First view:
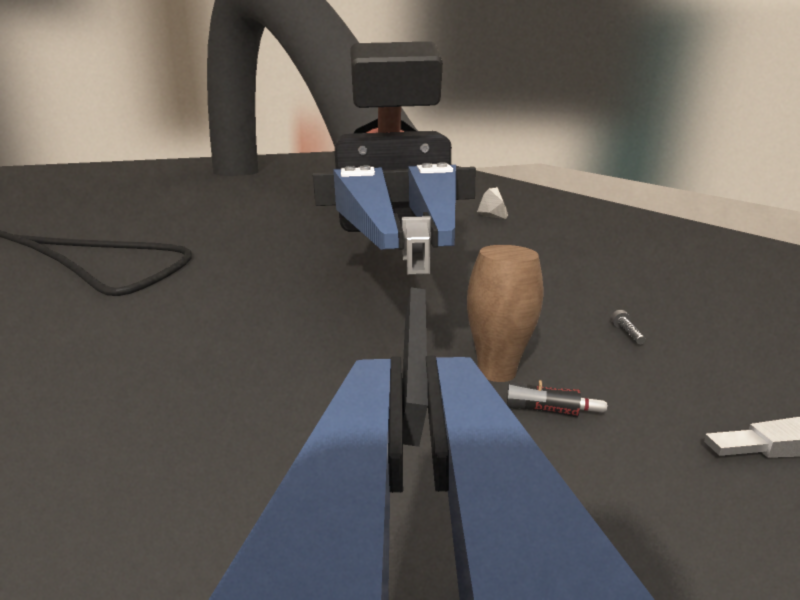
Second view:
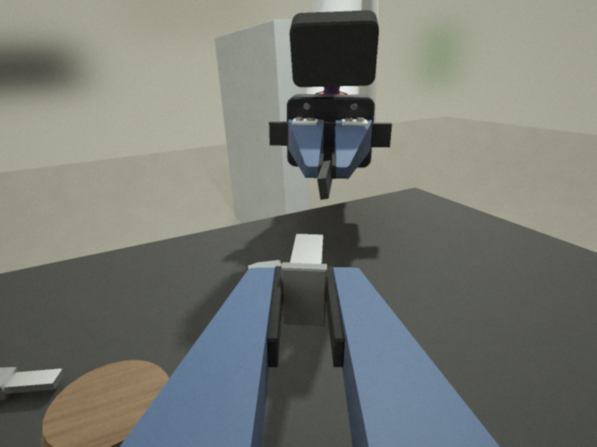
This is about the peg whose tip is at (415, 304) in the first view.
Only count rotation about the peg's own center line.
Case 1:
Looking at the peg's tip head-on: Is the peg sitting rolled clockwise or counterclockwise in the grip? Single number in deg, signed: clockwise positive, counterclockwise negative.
-9.8

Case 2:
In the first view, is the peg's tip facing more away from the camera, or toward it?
Away
